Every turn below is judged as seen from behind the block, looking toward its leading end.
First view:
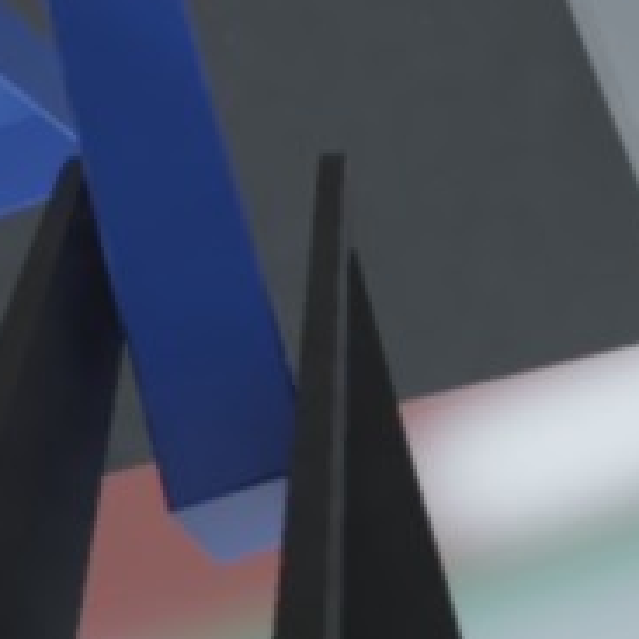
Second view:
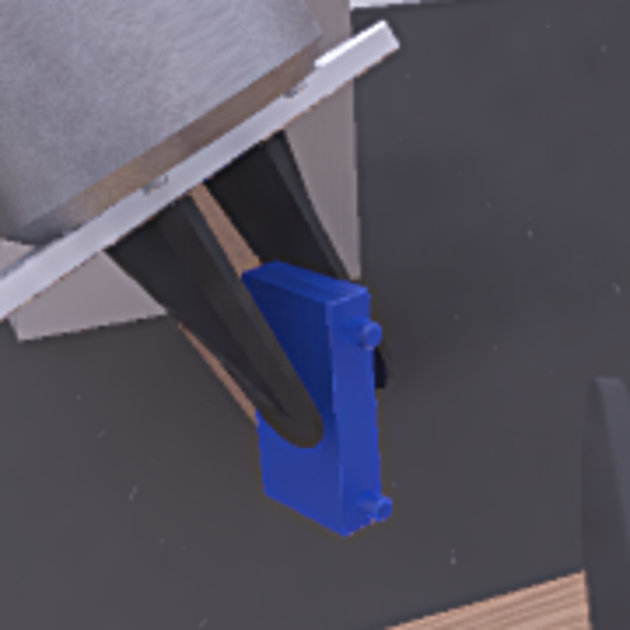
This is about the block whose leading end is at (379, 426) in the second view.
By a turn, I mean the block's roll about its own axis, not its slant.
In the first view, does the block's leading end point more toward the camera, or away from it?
Away

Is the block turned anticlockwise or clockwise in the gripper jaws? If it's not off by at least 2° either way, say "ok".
Anticlockwise
